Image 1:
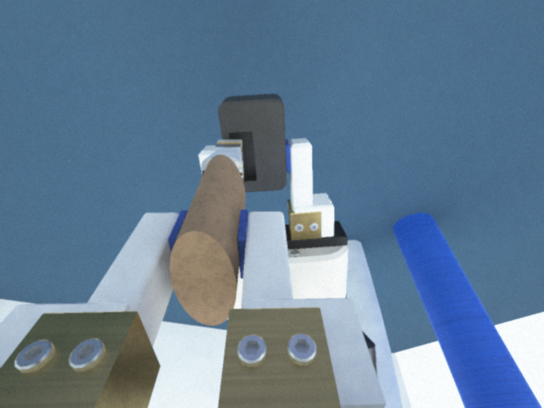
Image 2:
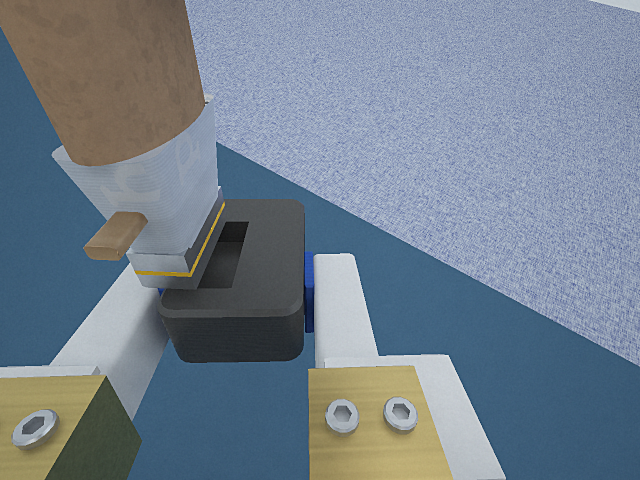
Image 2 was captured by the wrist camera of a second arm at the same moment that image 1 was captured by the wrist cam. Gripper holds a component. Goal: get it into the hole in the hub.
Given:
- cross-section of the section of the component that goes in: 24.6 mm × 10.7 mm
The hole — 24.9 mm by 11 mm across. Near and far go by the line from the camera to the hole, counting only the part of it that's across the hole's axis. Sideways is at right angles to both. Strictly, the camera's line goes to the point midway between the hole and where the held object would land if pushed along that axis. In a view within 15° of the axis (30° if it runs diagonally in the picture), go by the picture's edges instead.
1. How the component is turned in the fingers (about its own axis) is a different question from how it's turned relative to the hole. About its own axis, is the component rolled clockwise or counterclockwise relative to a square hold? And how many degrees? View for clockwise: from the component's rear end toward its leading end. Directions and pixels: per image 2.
0°
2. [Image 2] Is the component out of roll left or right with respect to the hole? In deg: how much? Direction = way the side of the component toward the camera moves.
4° left
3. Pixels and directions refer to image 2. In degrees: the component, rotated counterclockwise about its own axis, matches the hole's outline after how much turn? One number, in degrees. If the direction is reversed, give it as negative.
4
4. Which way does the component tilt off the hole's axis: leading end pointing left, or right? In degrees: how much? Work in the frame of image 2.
1° right
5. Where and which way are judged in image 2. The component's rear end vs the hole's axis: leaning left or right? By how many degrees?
1° left
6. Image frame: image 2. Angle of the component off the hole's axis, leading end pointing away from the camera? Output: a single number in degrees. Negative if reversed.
3
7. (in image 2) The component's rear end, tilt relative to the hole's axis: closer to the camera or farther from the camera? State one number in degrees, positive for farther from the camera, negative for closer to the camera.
-3
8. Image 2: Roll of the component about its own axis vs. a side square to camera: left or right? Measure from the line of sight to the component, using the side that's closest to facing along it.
Left
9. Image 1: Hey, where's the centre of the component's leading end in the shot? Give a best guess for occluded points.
[232, 163]
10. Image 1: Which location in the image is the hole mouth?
[243, 157]
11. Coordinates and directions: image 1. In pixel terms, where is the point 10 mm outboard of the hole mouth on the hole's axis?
[241, 165]
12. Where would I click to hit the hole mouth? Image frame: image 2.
[218, 250]
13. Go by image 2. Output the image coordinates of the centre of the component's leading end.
[191, 250]
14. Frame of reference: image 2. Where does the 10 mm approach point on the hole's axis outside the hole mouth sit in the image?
[210, 215]
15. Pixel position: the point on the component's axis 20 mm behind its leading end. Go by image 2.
[166, 172]
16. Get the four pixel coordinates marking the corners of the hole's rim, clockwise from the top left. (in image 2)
[208, 221], [249, 221], [231, 288], [178, 288]
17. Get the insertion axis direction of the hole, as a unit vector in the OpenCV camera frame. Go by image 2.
[-0.02, 0.79, 0.61]
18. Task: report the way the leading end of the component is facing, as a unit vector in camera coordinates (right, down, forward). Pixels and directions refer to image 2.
[-0.03, 0.76, 0.65]
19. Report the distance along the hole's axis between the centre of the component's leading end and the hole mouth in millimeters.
1.8 mm
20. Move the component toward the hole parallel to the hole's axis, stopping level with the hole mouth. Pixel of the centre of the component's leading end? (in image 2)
[193, 256]
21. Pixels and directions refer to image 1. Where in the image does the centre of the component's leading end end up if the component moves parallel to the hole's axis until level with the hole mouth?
[232, 162]
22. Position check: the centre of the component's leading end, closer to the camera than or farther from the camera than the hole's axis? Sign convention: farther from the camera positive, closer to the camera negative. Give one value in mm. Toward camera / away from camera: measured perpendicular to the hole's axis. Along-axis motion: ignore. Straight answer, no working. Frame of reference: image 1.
3.7
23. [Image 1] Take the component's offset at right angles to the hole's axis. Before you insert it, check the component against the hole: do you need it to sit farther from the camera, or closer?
Closer
